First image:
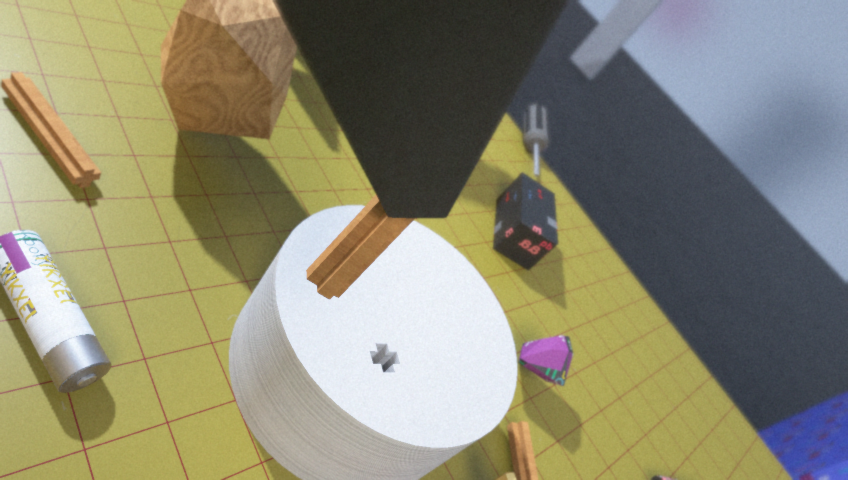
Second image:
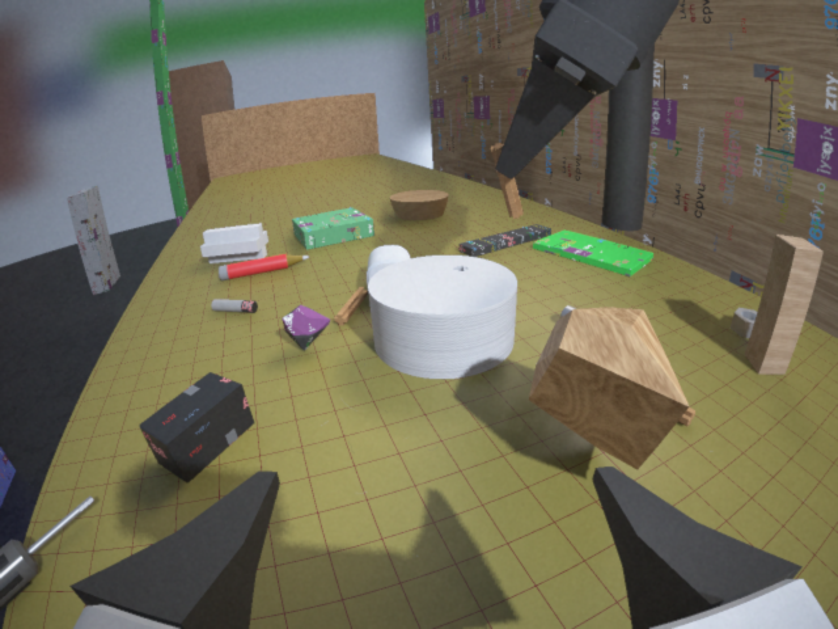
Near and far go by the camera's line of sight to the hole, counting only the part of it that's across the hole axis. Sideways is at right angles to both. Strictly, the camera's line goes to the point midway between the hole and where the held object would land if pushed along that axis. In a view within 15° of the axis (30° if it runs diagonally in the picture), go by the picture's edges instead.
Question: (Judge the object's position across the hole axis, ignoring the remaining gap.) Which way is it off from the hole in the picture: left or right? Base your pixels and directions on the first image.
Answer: Left

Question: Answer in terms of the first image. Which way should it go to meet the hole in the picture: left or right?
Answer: Right

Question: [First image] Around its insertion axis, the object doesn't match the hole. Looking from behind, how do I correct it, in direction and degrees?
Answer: Counter-clockwise by 18°

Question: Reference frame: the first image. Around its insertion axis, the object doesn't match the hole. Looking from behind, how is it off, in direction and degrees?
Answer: Clockwise by 18°

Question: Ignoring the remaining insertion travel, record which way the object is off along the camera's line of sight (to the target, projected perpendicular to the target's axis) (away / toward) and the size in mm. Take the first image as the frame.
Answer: Toward, 29.3 mm

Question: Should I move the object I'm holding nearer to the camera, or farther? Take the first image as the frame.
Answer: I should move it farther.

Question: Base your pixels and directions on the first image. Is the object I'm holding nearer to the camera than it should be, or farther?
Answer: It's nearer than it should be.

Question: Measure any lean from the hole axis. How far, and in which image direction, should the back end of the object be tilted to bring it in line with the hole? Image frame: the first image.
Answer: 3° to the left

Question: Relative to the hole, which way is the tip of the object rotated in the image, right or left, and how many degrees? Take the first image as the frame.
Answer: Left, 3 degrees

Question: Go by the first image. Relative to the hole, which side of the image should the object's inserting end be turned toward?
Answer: Right

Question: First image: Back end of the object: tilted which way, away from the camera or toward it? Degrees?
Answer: Away from the camera, 21°

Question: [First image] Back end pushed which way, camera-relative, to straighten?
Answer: Toward the camera.
